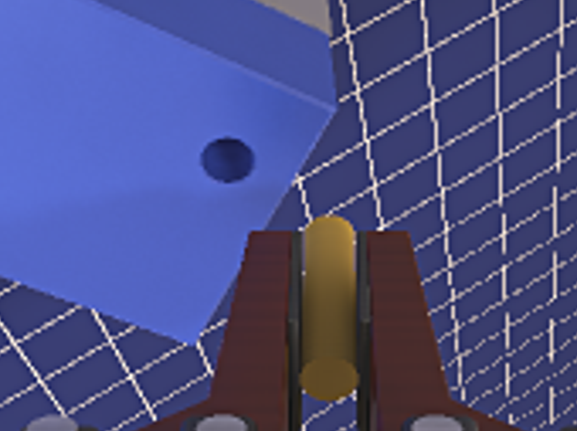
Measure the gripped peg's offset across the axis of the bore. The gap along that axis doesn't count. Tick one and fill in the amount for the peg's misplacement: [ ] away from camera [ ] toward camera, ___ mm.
Away from camera, 5.5 mm

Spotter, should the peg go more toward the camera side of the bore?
Yes

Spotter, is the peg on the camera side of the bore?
No

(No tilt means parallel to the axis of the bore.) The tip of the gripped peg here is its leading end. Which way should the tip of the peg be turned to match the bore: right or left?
Left

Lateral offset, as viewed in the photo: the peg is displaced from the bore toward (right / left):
Right

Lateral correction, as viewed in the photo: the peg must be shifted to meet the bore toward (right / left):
Left
